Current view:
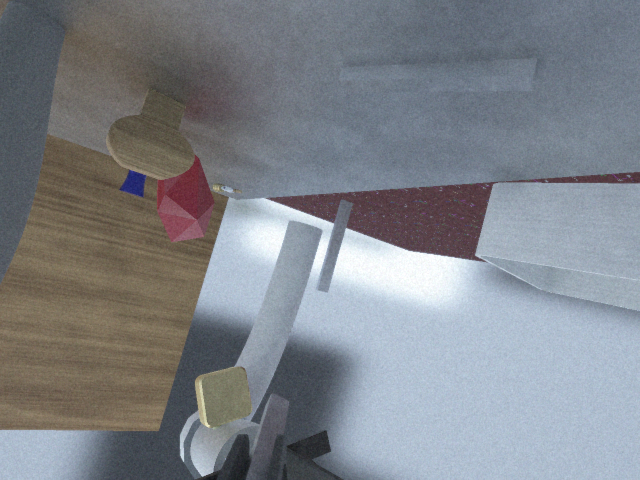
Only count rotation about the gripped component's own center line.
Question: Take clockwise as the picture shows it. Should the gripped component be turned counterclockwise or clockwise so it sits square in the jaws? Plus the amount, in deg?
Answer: Counterclockwise, 28 degrees

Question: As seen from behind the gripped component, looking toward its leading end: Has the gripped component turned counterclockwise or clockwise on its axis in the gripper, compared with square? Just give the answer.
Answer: Clockwise

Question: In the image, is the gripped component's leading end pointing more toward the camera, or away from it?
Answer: Away
